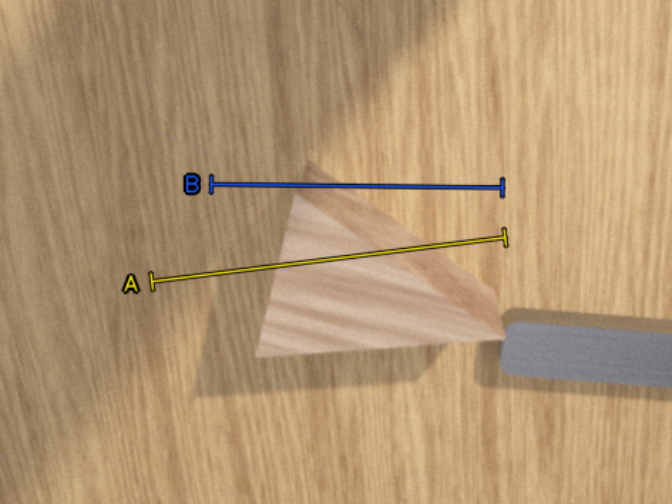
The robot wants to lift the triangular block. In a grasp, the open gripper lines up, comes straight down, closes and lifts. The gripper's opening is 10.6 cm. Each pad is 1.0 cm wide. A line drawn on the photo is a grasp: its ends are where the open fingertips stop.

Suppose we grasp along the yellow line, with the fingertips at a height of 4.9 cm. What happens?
The fingers miss it, and close on air.
